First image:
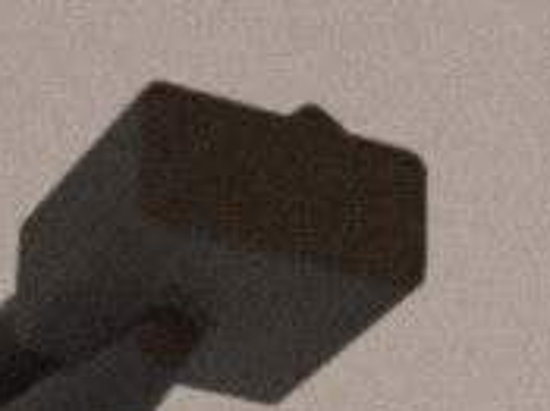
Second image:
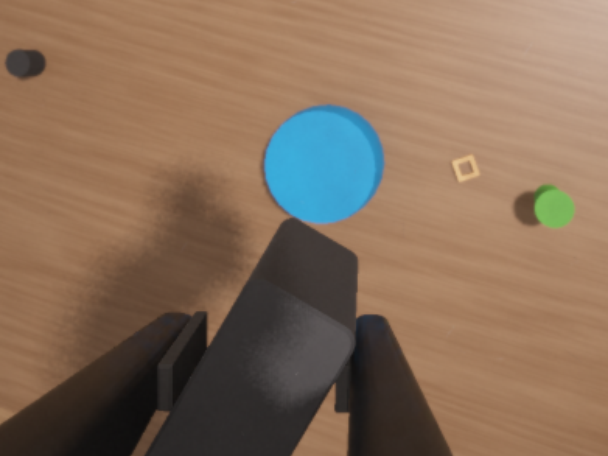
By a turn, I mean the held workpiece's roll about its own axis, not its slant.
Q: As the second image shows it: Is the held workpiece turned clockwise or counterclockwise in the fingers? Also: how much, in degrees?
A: 30° clockwise
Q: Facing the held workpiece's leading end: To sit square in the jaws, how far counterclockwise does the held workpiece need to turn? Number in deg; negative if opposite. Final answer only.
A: -30
